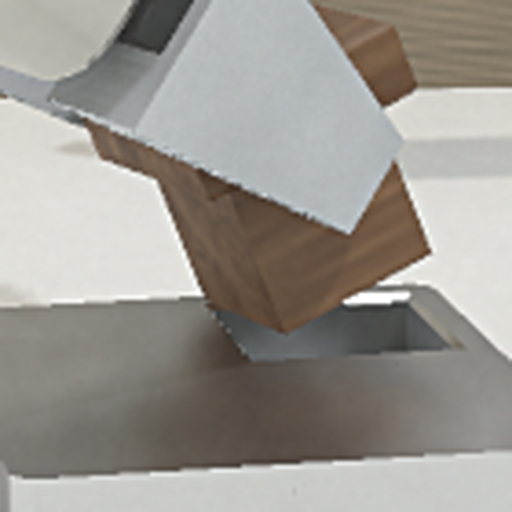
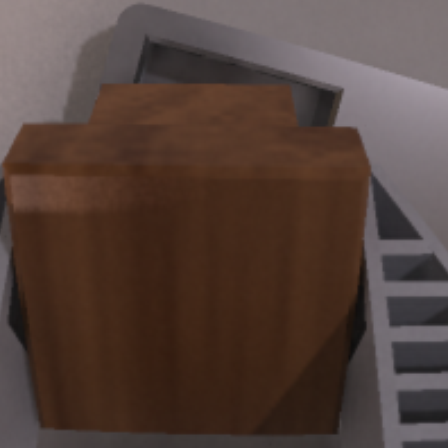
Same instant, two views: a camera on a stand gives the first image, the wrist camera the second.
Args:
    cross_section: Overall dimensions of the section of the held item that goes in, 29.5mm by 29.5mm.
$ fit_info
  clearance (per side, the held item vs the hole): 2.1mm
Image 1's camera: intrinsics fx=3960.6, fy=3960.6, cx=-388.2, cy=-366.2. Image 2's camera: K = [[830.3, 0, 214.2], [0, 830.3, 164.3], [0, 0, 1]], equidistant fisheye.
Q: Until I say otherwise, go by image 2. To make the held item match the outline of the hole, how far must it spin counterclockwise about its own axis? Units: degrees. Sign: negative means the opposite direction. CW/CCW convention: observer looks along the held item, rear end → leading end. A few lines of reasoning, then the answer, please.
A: Across its leading end, its midline runs from [106, 166] to [285, 169]
Matched to the hole, that would run from [108, 145] to [281, 189]
So it's rolled about 15° counterclockwise
Answer: -15
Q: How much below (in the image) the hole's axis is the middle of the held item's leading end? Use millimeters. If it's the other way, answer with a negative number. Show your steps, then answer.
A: Leading end at [196, 167], hole at [219, 160]
Gap along the axis ≈ 7.4 mm
Pushed straight in, it lands at [195, 162]
Its miss has a component of 2.4 px toward the bottom of the picture
Scale that way ≈ 5.74 px/mm
Offset = 2.4 / 5.74 = 0.4 mm
Answer: 0.4
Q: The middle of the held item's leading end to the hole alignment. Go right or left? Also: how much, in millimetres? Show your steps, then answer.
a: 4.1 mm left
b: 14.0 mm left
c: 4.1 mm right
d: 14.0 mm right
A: Leading end at [196, 167], hole at [219, 160]
Gap along the axis ≈ 7.4 mm
Pushed straight in, it lands at [195, 162]
Its miss has a component of 23.9 px left
Scale that way ≈ 5.77 px/mm
Offset = 23.9 / 5.77 = 4.1 mm
Answer: c
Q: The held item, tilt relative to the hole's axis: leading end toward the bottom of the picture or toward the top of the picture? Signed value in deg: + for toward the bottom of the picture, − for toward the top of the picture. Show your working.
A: Leading end at [196, 167]
30 mm back along its center line: [189, 270]
If it were straight, that would be at [200, 194]
The difference has a component of 78.0 px toward the bottom of the picture
At about 7.5 px/mm, that's 78.0 / 7.5 = 10.4 mm
Its rear end leans asin(10.4 / 30) = 20° that way, so its leading end points toward the top of the picture
Answer: -20
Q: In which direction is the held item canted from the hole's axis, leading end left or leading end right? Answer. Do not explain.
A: Right
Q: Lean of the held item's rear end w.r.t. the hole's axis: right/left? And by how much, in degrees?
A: 3° left
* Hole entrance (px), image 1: [332, 325]
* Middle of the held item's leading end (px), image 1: [317, 277]
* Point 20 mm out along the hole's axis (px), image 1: [329, 209]
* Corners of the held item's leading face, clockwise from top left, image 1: [204, 300], [346, 222], [432, 253], [285, 334]
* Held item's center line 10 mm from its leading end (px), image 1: [295, 224]
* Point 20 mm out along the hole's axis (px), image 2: [225, 174]
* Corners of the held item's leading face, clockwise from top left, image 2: [102, 83], [290, 85], [281, 244], [111, 242]
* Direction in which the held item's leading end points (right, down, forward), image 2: [0.01, -0.45, 0.89]
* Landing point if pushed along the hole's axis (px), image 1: [318, 320]
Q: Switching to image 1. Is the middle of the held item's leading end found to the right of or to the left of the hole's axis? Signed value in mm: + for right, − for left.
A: -2.3
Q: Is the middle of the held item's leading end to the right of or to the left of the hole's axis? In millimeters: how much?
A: 2.3 mm left
